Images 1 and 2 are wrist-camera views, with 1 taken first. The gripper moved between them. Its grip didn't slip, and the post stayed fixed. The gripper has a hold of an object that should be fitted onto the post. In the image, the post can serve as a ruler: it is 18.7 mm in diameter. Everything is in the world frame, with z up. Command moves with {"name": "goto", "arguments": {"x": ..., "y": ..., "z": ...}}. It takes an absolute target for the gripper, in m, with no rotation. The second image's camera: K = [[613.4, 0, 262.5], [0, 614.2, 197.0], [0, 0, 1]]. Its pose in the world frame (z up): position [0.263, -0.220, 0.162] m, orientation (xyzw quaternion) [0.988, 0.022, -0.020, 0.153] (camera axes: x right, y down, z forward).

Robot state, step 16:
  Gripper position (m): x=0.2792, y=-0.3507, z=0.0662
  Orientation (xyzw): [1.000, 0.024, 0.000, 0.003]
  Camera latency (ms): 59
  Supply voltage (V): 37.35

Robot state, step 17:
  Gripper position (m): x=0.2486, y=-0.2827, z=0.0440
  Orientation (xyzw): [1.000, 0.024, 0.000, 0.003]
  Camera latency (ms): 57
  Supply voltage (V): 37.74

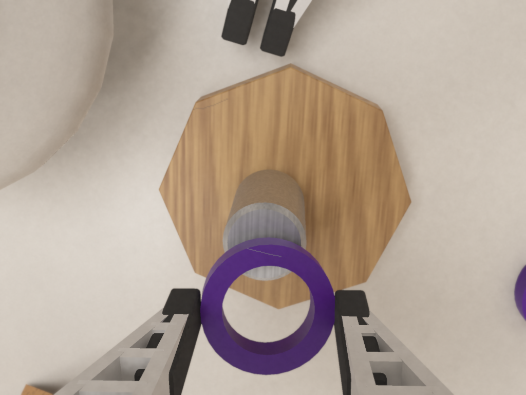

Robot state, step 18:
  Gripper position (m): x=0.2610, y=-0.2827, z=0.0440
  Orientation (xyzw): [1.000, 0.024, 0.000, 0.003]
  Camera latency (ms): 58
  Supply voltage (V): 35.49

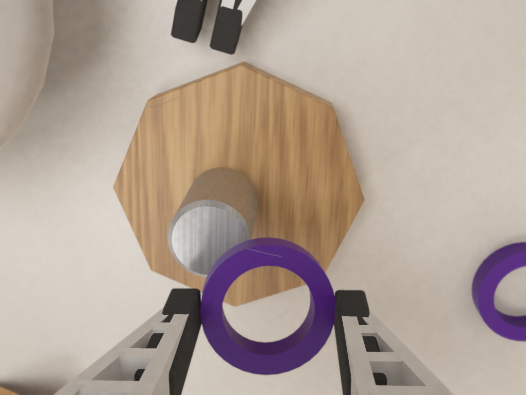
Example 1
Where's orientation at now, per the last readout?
[1.000, 0.024, 0.000, 0.003]
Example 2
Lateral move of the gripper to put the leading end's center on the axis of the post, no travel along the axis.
{"name": "goto", "arguments": {"x": 0.2474, "y": -0.2715, "z": 0.0440}}
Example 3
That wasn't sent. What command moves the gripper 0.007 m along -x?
{"name": "goto", "arguments": {"x": 0.2540, "y": -0.2827, "z": 0.0440}}
